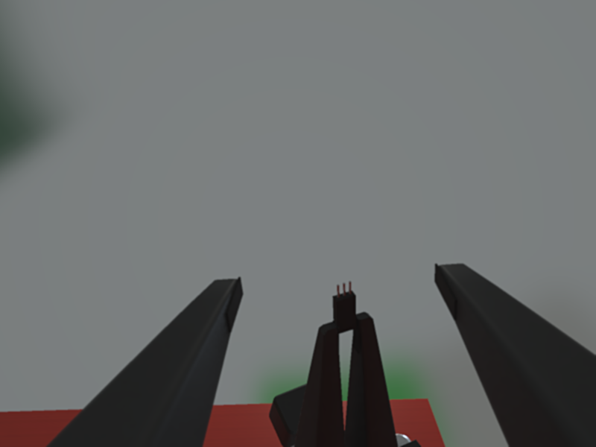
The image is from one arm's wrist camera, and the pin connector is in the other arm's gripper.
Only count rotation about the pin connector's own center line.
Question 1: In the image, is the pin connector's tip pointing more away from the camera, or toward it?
toward
